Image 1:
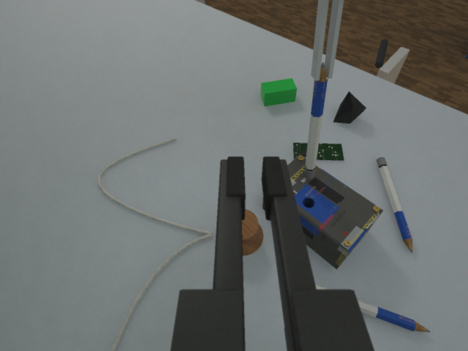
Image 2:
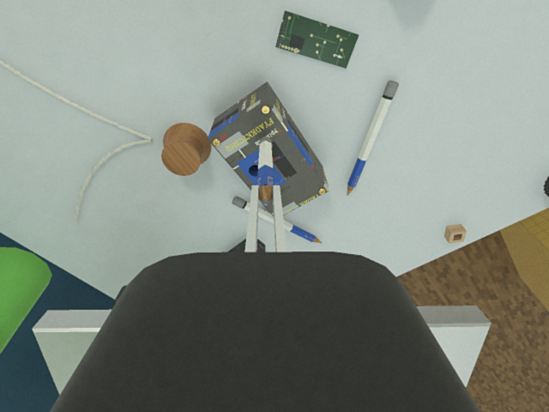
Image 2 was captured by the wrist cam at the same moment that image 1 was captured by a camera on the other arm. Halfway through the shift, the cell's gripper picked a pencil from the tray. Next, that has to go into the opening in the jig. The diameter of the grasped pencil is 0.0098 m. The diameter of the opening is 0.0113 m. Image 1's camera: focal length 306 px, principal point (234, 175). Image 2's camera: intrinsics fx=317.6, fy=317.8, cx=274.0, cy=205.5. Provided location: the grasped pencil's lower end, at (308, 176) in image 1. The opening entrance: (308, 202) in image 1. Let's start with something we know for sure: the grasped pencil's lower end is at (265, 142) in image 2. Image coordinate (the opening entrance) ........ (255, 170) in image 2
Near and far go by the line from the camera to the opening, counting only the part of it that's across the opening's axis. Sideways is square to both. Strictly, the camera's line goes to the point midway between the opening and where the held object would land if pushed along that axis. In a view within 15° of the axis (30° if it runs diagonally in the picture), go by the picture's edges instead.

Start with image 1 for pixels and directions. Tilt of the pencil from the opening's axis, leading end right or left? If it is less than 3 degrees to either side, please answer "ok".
Right

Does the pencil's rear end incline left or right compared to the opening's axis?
Left

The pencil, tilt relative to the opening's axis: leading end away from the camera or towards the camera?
Towards

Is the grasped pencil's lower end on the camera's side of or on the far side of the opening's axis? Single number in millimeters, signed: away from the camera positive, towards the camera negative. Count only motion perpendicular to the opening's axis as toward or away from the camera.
27.8

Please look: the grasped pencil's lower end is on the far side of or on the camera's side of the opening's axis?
Far side

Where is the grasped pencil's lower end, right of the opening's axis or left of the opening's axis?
Left

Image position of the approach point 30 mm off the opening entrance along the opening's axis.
(313, 185)

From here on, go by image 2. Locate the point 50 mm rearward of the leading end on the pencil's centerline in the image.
(265, 160)

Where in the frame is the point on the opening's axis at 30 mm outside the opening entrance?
(254, 190)

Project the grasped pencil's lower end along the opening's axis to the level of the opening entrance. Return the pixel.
(265, 140)

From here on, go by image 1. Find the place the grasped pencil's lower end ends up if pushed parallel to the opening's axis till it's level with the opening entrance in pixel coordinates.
(308, 178)

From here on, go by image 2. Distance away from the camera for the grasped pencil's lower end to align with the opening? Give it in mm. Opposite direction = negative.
27.5
